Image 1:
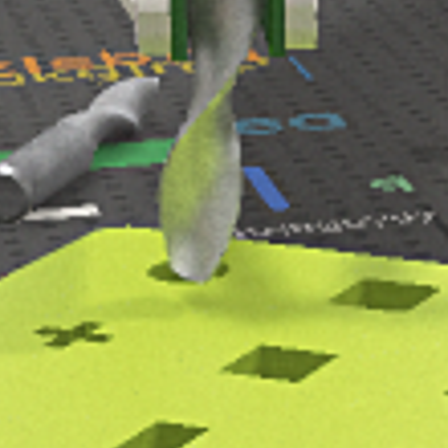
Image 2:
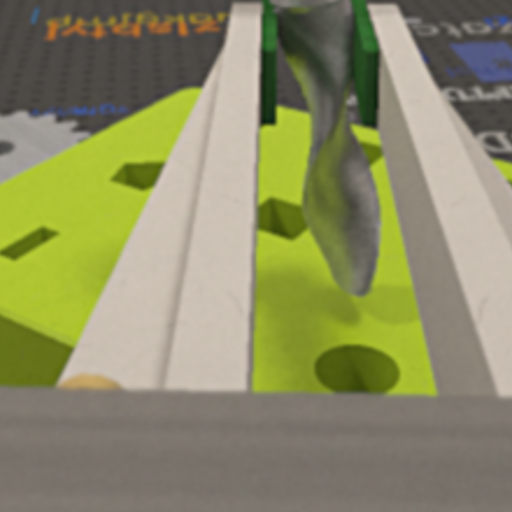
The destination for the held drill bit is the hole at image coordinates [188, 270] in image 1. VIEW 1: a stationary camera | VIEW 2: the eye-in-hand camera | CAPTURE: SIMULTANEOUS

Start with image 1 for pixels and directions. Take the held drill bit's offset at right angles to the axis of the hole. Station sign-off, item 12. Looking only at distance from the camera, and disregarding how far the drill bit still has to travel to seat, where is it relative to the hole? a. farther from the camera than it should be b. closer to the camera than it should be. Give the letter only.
b
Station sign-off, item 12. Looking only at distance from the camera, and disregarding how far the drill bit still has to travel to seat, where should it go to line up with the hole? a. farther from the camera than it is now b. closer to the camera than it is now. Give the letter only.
a
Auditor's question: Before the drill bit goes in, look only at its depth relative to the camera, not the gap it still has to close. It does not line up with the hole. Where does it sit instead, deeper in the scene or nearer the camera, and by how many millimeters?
Nearer the camera, 17 mm
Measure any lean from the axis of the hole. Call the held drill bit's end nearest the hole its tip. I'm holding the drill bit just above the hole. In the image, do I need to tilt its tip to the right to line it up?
Yes
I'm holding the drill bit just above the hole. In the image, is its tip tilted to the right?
No
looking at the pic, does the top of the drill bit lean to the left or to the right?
right
